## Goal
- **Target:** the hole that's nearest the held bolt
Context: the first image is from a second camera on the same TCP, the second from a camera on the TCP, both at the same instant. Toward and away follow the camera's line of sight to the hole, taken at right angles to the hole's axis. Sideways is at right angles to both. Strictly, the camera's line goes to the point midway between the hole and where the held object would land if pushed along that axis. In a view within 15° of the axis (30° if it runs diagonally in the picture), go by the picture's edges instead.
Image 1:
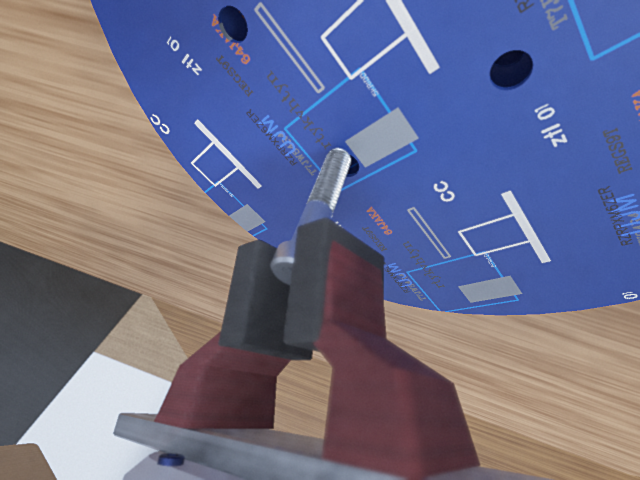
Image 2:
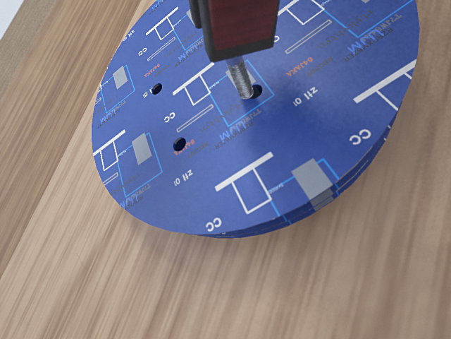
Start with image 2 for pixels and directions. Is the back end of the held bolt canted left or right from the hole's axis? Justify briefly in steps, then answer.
Tip at (246, 93)
20 mm back along its center line: (236, 65)
If it were straight, that would be at (232, 67)
The difference has a component of 4.7 px right
At about 2.26 px/mm, that's 4.7 / 2.26 = 2.1 mm
Its back end leans asin(2.1 / 20) = 6° that way, so its tip points left
Answer: right
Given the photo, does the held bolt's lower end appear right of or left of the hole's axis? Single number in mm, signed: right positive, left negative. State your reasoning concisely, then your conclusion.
Tip at (246, 93), hole at (254, 91)
Gap along the axis ≈ 1.5 mm
Pushed straight in, it lands at (247, 94)
Its miss has a component of 7.7 px left
Scale that way ≈ 1.93 px/mm
Offset = 7.7 / 1.93 = 4.0 mm
Answer: -4.0
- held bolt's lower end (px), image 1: (339, 157)
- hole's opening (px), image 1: (346, 165)
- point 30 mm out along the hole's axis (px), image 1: (316, 225)
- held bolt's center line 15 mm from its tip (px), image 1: (327, 189)
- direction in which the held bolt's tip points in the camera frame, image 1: [0.27, -0.76, 0.59]
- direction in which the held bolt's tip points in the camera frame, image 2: [0.31, 0.35, 0.88]
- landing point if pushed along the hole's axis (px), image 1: (340, 155)
